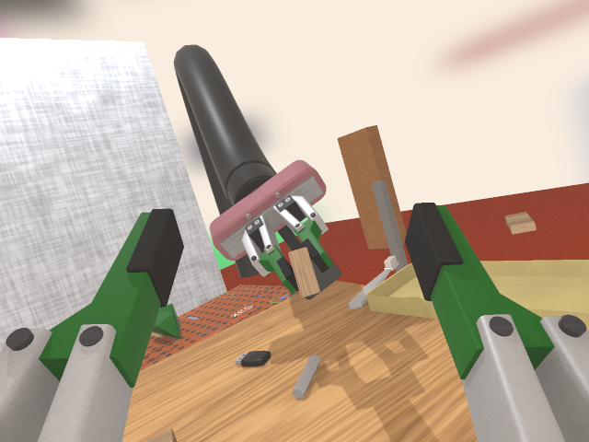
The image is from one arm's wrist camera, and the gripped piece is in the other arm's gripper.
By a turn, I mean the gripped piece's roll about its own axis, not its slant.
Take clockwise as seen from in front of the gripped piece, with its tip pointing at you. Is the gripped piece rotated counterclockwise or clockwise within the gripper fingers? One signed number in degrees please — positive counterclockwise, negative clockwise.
-19
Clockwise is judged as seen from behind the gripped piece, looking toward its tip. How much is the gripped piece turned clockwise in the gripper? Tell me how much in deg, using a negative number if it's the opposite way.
-19
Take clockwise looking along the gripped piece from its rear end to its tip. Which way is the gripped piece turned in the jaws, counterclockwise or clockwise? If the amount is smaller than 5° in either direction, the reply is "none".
Counterclockwise
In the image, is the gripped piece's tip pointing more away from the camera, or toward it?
Toward
